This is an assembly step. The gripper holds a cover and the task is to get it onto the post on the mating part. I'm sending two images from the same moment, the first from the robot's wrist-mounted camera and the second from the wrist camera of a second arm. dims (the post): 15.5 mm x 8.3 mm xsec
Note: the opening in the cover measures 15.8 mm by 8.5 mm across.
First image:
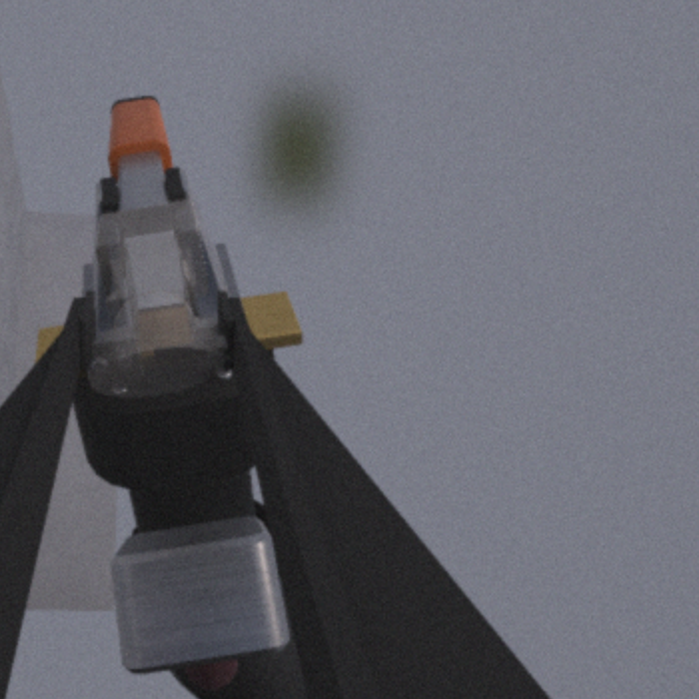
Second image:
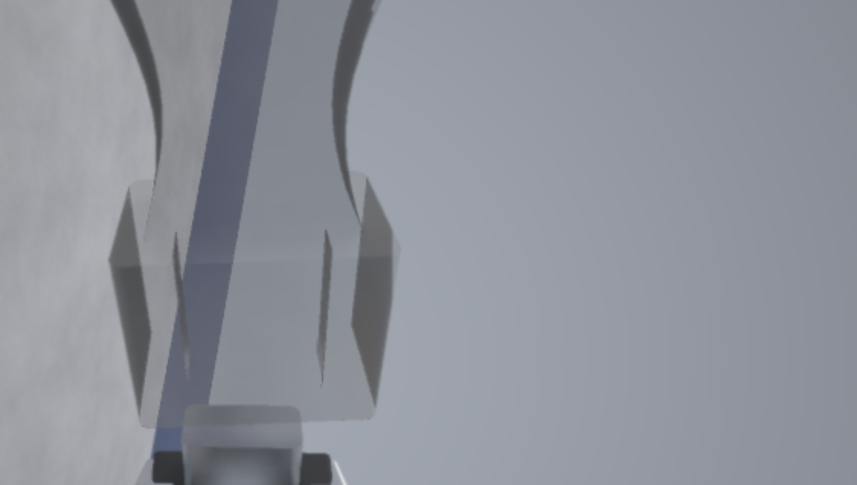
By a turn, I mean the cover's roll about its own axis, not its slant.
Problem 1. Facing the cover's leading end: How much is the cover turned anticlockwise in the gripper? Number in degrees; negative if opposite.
-10
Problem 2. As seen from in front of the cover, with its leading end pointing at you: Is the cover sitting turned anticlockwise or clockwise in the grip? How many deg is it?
clockwise, 10 degrees
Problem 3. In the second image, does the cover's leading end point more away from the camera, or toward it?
away
